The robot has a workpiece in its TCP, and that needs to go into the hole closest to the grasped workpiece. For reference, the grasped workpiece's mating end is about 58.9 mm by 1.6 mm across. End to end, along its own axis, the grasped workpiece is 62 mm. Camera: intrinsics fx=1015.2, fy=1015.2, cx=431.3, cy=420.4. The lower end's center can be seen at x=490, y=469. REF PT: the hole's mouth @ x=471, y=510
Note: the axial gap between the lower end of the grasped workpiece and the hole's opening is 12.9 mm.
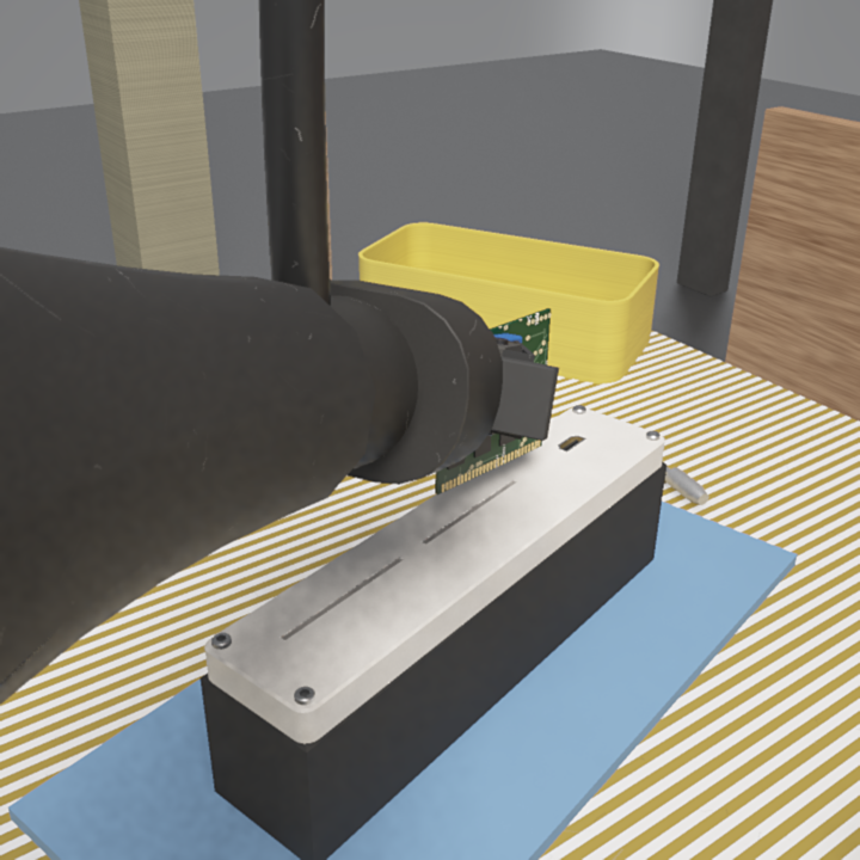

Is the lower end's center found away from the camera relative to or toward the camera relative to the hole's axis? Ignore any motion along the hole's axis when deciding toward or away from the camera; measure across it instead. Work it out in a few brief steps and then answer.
Lower end at x=490, y=469, hole at x=471, y=510
Gap along the axis ≈ 12.9 mm
Pushed straight in, it lands at x=489, y=496
Its miss has a component of 14.7 px away from the camera
Scale that way ≈ 1.34 px/mm
Offset = 14.7 / 1.34 = 11.0 mm
Answer: away

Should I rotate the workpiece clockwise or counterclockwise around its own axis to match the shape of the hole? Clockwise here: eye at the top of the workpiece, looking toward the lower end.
counterclockwise

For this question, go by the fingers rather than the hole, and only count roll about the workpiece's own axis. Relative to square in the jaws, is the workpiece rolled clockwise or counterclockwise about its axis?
clockwise

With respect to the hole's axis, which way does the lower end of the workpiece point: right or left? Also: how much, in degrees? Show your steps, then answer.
Lower end at x=490, y=469
50 mm back along its center line: x=495, y=355
If it were straight, that would be at x=495, y=356
The difference has a component of 0.3 px left
At about 2.63 px/mm, that's 0.3 / 2.63 = 0.1 mm
Its top leans asin(0.1 / 50) = 0° that way
Answer: 0°

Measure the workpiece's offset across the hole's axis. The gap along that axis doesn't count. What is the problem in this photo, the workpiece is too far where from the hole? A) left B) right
B

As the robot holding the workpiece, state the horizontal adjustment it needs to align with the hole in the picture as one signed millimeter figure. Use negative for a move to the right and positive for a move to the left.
+7.0 mm
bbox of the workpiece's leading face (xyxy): [436, 445, 540, 494]
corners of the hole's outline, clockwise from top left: x=422, y=541, x=512, y=480, x=516, y=482, x=426, y=543
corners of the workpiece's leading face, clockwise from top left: x=436, y=492, x=537, y=445, x=540, y=447, x=439, y=494
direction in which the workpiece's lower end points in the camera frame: [-0.01, 0.88, 0.47]
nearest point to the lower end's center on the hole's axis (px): x=472, y=482
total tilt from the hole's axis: 0°
